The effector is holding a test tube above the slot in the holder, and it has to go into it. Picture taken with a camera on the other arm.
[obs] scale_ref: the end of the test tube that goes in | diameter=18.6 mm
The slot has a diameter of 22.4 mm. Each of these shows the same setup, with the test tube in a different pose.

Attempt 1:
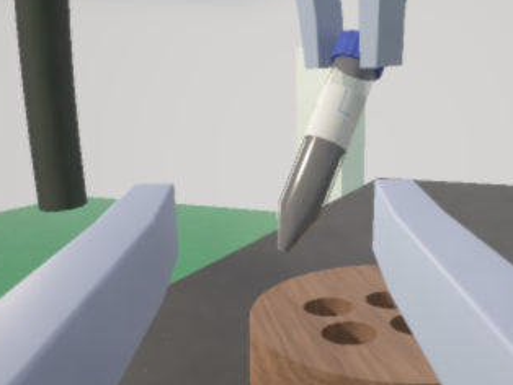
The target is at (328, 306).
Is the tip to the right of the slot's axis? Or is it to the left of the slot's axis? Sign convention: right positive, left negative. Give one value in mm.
-18.7
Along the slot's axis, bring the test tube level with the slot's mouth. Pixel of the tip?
(283, 325)

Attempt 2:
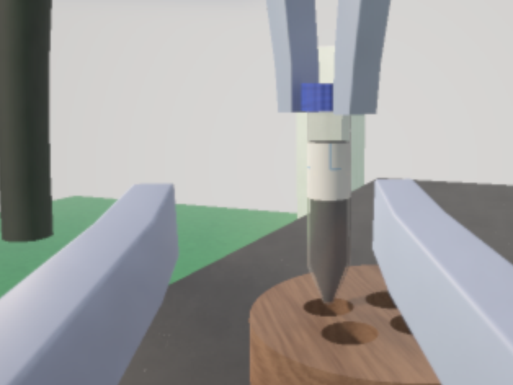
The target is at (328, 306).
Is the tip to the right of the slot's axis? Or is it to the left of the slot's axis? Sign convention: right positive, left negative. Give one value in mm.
0.0
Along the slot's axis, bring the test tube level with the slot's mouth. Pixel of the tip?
(328, 306)

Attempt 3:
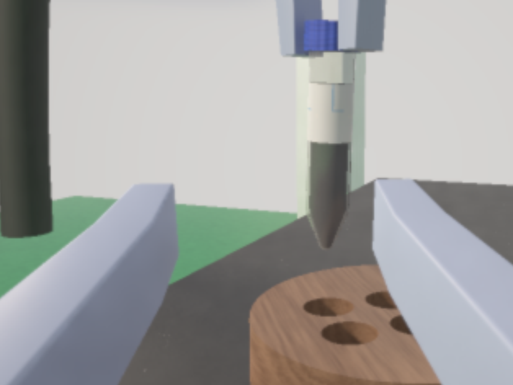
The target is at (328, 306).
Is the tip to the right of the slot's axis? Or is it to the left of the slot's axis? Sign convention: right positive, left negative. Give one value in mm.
-1.1
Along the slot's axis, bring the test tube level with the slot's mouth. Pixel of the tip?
(326, 307)

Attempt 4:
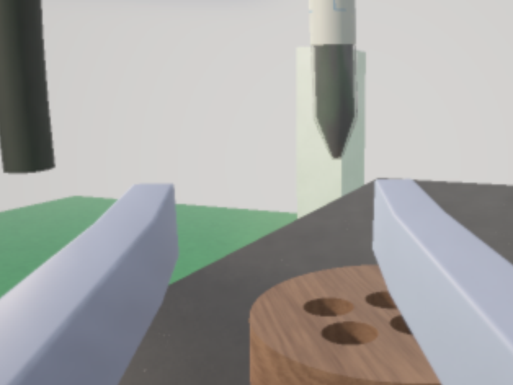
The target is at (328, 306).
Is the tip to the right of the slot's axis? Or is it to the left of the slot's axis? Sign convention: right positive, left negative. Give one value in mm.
3.2
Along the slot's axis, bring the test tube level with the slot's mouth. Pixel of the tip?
(335, 307)

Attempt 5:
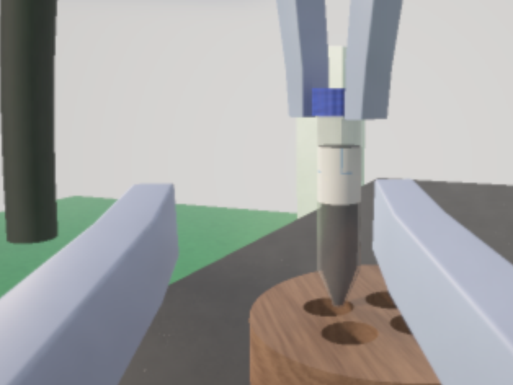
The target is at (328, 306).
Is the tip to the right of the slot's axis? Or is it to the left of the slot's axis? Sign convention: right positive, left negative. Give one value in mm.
4.5
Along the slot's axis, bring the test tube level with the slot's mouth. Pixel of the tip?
(338, 305)

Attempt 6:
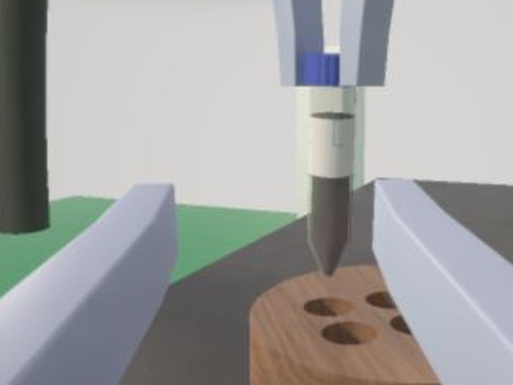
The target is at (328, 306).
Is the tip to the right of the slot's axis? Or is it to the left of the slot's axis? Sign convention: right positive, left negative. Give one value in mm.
-0.1
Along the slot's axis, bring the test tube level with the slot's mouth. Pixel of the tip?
(328, 306)

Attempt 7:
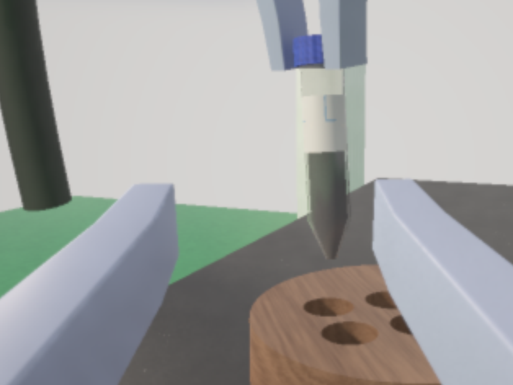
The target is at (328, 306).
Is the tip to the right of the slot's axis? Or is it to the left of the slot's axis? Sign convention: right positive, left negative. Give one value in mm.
1.2
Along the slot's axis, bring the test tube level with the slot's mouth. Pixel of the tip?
(331, 305)

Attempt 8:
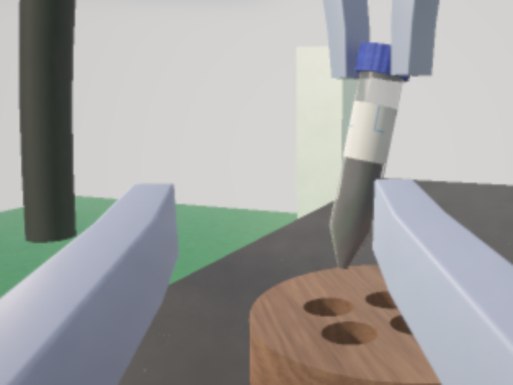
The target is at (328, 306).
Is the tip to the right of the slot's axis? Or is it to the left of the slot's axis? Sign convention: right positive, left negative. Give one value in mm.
6.2
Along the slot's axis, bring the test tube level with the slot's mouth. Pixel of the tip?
(342, 309)
